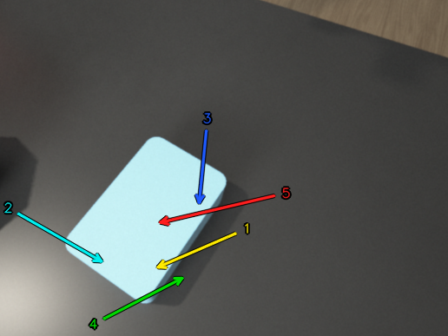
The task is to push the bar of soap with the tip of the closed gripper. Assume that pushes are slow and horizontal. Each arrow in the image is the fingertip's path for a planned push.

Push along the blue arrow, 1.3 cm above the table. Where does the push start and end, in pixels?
From (206, 130) to (199, 202)

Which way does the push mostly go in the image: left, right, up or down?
down

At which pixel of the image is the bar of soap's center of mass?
(151, 217)

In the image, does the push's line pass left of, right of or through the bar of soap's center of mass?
Right of it

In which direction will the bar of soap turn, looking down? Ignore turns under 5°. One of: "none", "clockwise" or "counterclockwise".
clockwise
